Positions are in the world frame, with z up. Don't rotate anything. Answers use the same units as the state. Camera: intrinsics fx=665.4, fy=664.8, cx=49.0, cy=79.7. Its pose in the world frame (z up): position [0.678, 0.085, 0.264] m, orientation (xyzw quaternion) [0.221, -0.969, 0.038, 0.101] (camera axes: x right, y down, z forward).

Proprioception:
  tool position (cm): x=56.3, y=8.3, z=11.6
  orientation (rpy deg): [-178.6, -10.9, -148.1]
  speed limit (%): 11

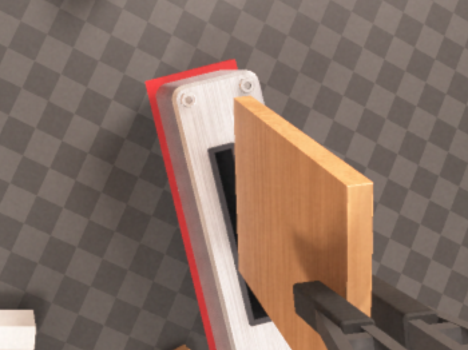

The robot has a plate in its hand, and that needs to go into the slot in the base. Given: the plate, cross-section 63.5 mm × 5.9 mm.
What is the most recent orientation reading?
[-178.6, -10.9, -148.1]
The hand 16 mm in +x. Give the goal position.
x=57.9, y=8.3, z=11.6
